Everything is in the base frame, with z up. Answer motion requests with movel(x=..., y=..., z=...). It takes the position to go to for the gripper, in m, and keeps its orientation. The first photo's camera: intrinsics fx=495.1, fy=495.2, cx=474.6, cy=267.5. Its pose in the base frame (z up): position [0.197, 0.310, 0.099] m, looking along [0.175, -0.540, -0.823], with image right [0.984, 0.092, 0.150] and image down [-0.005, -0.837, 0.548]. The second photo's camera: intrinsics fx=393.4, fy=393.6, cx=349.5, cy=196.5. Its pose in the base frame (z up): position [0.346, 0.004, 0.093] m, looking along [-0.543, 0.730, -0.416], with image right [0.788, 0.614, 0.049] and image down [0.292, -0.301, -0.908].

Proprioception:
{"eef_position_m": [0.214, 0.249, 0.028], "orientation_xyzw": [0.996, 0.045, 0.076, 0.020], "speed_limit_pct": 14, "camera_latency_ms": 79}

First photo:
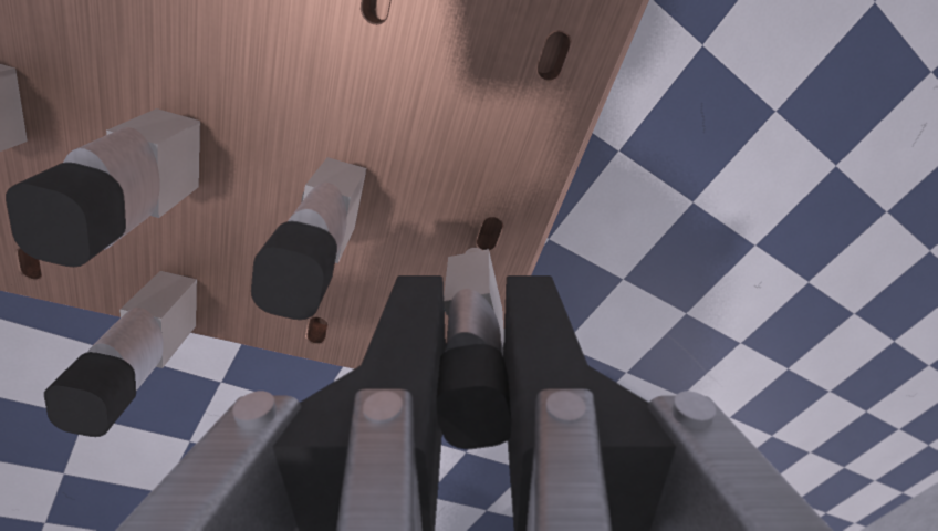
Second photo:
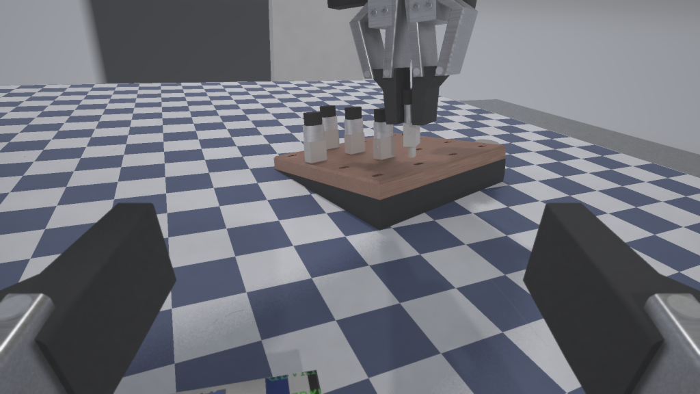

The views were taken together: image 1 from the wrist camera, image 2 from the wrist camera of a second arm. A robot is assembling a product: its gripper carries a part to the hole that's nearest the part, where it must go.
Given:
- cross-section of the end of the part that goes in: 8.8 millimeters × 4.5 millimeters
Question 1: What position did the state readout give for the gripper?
[0.214, 0.249, 0.028]
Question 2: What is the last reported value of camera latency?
79 ms
